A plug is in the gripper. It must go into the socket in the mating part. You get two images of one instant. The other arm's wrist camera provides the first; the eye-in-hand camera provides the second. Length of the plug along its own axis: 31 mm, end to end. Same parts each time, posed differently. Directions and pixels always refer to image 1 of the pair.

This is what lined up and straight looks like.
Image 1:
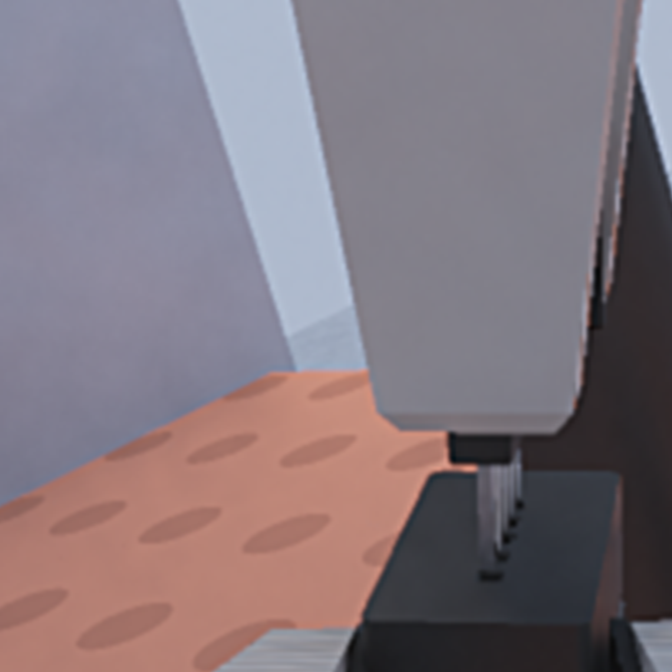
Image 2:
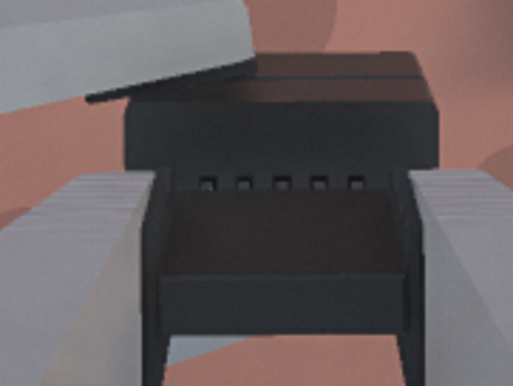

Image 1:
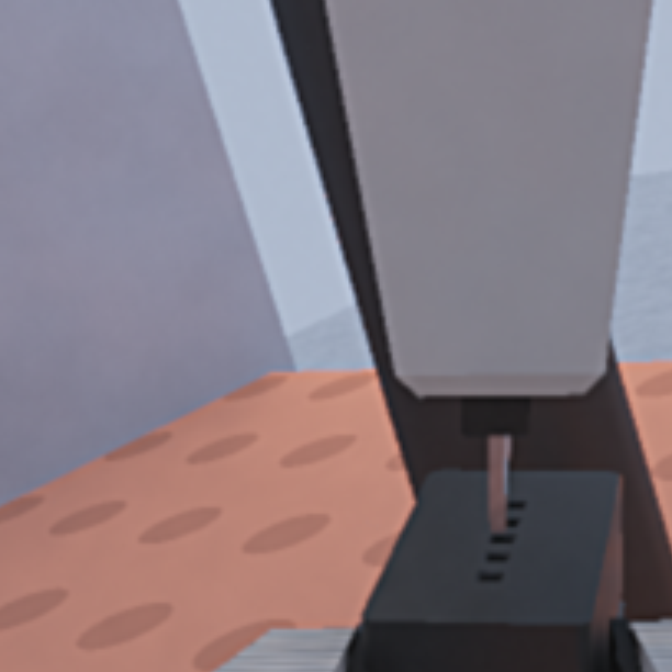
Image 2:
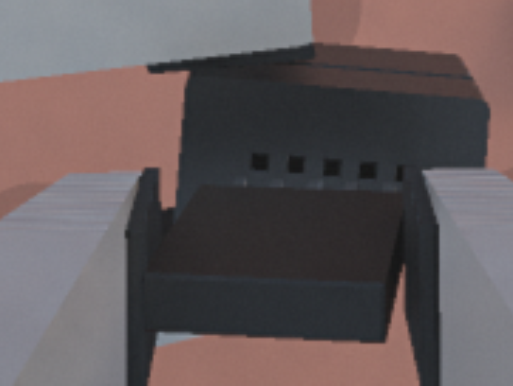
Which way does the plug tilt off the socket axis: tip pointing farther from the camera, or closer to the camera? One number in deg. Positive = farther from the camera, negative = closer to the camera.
9
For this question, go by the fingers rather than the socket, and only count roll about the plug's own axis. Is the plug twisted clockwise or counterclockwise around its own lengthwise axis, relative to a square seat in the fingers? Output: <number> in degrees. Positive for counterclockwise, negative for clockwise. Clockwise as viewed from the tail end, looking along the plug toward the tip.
0
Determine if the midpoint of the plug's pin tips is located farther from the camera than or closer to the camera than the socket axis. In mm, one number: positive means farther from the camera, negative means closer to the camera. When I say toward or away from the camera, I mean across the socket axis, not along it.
-1.7
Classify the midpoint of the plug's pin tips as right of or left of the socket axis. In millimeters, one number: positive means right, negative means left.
0.1
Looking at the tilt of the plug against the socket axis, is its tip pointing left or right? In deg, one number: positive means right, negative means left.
-1
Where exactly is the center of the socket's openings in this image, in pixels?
(502, 538)

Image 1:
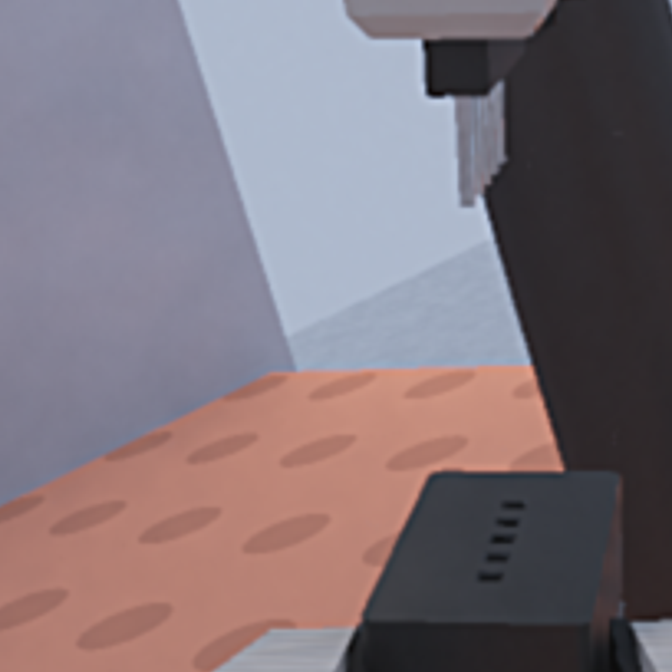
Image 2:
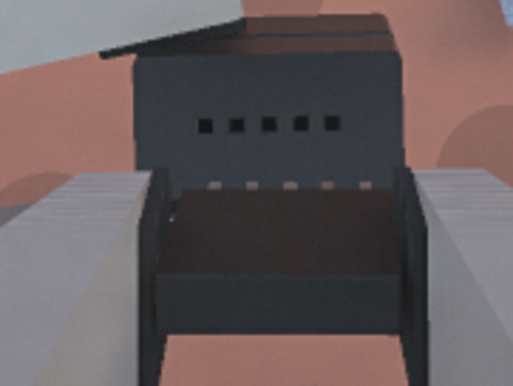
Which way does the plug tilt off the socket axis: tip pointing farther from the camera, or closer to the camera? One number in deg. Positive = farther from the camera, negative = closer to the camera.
2
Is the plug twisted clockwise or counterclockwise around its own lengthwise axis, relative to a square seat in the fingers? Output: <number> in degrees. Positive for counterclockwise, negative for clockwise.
0
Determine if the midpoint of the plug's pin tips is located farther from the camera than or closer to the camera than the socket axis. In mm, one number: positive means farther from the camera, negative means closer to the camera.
2.2
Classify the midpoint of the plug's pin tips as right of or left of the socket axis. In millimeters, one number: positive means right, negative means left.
-0.4
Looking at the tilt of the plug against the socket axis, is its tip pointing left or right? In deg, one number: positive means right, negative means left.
0
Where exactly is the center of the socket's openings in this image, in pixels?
(502, 538)
